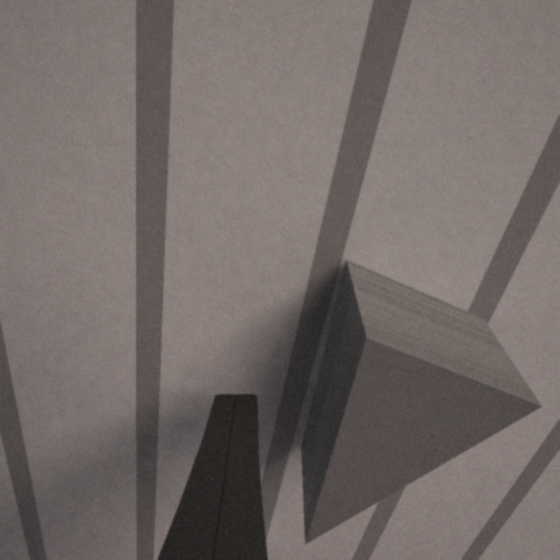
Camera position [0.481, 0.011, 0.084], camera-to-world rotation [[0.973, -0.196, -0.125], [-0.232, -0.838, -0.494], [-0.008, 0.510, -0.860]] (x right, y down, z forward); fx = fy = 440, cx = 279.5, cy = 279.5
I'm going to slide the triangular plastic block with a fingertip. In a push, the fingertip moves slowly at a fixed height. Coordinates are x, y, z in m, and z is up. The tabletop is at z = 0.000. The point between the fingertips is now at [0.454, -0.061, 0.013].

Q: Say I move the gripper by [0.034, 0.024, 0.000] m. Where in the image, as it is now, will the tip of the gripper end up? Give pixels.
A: [372, 290]

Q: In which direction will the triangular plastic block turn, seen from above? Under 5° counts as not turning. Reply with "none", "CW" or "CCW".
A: CW

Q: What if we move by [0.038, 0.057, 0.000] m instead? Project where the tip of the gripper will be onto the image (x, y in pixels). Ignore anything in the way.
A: [372, 106]

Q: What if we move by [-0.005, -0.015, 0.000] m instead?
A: [236, 451]
